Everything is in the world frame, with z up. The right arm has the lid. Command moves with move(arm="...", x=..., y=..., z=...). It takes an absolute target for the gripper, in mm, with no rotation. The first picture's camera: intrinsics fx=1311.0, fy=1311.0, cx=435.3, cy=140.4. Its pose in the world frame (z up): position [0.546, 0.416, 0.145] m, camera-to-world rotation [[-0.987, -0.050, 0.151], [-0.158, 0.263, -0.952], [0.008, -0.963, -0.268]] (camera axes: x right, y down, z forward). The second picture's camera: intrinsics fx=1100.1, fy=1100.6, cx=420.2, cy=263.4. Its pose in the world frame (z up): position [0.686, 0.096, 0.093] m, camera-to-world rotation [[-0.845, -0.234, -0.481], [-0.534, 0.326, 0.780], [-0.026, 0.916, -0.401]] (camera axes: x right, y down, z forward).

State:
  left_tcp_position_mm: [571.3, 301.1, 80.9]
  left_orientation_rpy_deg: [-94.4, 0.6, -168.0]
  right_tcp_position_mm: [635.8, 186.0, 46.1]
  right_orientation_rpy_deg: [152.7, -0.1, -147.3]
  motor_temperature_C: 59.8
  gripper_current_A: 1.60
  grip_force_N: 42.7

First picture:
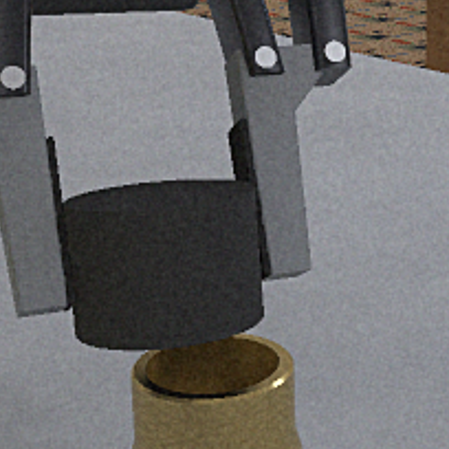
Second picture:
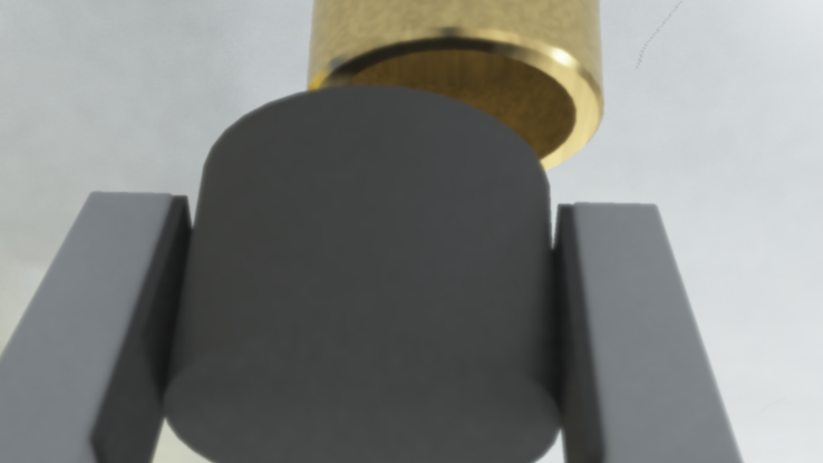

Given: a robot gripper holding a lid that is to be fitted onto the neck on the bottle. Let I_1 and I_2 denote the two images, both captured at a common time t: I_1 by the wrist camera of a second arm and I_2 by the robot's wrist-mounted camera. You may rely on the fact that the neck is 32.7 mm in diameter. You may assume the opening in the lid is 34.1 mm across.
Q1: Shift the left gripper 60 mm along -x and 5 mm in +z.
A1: move(arm="left", x=511.3, y=301.1, z=85.9)
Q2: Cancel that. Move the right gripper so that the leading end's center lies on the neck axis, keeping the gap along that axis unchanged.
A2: move(arm="right", x=629.0, y=181.7, z=46.1)
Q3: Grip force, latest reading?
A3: 42.7 N
